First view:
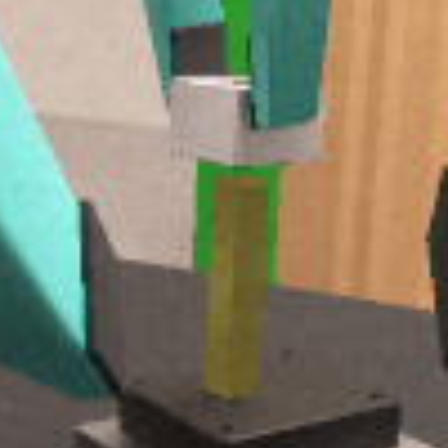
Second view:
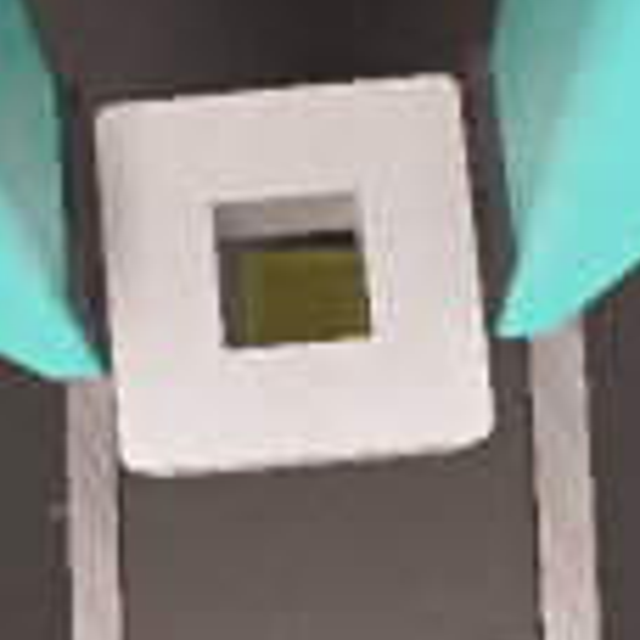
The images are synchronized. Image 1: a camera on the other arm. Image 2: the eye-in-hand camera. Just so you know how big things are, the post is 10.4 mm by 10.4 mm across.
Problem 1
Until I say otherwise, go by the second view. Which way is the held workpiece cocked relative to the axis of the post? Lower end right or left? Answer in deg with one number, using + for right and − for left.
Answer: -2

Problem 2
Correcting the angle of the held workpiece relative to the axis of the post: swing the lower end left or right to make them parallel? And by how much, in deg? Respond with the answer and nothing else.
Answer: 2 degrees right

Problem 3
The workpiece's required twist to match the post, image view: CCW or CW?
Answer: CW

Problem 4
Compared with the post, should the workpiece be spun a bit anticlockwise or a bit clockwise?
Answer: clockwise

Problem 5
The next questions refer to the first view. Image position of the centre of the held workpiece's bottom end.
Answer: (244, 157)

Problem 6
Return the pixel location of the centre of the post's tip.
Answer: (241, 176)

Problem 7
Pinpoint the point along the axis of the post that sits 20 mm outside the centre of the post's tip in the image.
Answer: (245, 98)

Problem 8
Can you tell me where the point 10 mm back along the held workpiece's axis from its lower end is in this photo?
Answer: (246, 118)

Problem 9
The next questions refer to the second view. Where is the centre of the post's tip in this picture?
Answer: (300, 305)

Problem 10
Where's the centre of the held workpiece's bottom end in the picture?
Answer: (294, 299)

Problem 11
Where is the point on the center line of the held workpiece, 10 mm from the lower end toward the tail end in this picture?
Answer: (292, 284)

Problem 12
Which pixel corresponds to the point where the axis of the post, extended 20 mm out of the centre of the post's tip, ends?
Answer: (289, 269)

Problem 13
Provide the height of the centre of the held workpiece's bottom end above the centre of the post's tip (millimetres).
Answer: 5.0

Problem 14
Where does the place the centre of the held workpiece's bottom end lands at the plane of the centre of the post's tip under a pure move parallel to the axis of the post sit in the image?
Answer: (296, 307)

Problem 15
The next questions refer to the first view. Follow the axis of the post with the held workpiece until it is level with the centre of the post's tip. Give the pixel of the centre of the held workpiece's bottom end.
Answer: (243, 177)

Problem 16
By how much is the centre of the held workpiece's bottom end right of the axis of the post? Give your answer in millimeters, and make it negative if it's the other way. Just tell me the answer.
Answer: 0.4
